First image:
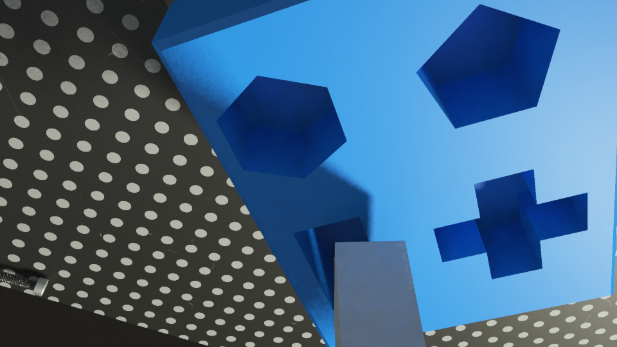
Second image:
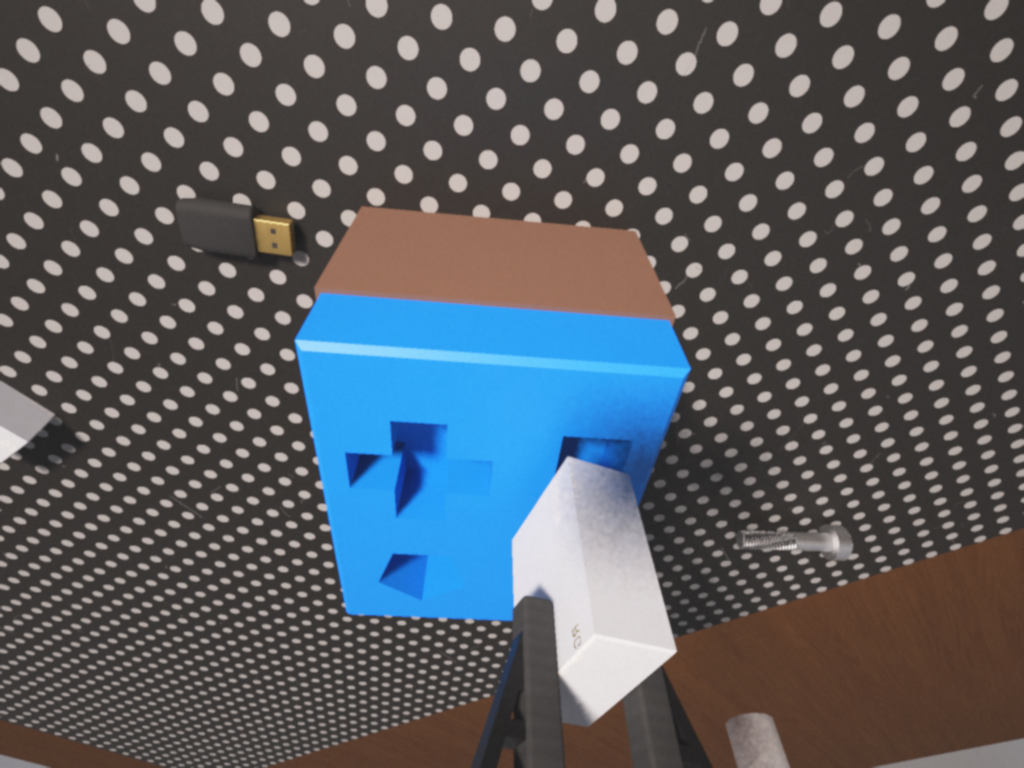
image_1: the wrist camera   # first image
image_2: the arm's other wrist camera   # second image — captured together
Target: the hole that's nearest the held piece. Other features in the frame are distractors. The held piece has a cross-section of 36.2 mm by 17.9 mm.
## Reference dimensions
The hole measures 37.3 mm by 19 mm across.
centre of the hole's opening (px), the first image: (345, 267)
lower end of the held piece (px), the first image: (366, 283)
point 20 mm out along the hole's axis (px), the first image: (349, 326)
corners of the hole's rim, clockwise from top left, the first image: (292, 233), (359, 216), (391, 297), (333, 310)
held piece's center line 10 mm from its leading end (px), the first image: (370, 314)
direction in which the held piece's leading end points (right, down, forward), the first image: [-0.01, -0.66, 0.75]
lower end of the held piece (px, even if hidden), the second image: (567, 507)
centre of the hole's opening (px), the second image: (585, 484)
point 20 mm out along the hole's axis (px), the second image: (594, 544)
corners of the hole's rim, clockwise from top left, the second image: (563, 436), (633, 440), (604, 526), (544, 522)
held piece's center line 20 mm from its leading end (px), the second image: (576, 571)
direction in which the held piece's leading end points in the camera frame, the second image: [-0.02, -0.60, 0.80]
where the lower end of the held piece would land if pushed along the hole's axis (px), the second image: (564, 485)
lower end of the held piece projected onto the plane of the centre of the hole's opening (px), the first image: (363, 261)
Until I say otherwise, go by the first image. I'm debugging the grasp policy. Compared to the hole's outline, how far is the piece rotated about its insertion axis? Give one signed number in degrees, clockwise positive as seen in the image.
17.4°
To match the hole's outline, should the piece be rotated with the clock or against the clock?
against
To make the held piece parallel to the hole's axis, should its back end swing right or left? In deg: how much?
0.2° right
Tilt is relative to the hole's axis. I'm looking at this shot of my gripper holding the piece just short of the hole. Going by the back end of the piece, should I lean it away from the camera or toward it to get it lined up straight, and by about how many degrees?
Toward the camera, 2.0°
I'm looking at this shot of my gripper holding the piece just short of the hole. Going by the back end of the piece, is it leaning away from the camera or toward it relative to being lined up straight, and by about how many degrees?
Away from the camera, 2.0°
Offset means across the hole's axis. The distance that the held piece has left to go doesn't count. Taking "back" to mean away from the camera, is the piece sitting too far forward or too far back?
too far forward
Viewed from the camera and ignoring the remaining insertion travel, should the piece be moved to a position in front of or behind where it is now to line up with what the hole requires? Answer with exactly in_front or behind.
behind
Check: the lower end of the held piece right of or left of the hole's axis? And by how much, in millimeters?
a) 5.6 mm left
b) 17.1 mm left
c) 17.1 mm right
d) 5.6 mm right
d
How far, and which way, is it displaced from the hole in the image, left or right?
5.6 mm right
